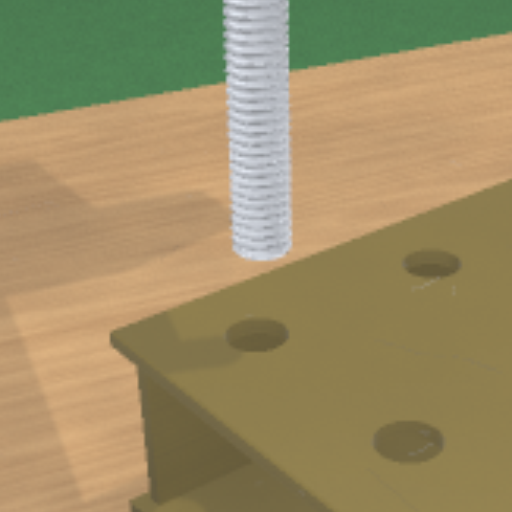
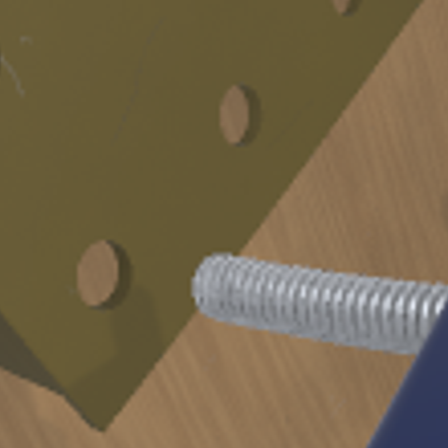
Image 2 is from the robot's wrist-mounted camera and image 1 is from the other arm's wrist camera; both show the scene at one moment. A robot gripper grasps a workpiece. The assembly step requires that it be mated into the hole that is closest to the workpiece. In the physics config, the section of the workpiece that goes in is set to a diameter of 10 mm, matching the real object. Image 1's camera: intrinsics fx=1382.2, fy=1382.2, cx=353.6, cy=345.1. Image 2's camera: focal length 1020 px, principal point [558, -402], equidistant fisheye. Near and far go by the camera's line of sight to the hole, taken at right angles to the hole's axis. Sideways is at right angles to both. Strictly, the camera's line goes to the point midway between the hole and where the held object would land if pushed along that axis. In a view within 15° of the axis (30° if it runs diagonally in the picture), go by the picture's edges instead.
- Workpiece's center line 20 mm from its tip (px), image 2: [332, 307]
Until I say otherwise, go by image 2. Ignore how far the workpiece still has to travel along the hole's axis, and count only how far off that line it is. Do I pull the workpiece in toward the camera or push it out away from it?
Pull it in toward the camera, 2.8 mm.
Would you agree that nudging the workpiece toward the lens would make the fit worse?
No
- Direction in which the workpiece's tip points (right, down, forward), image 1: [-0.01, 0.85, 0.53]
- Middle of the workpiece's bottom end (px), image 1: [262, 247]
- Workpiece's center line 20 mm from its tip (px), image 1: [259, 134]
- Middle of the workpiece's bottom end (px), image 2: [215, 285]
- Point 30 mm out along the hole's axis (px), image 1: [248, 177]
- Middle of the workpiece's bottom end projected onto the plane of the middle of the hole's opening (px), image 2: [122, 262]
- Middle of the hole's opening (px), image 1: [257, 334]
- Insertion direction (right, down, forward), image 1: [0.01, 0.85, 0.53]
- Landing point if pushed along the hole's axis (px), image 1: [266, 345]
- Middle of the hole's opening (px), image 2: [105, 275]
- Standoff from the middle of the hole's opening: 19.0 mm
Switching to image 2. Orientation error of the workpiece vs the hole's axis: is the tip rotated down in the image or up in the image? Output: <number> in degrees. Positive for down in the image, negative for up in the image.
+1
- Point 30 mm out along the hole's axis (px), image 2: [260, 316]
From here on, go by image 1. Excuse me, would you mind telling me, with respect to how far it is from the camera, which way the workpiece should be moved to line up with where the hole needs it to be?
Farther from the camera
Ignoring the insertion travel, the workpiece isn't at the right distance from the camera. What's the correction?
Move it farther from the camera.
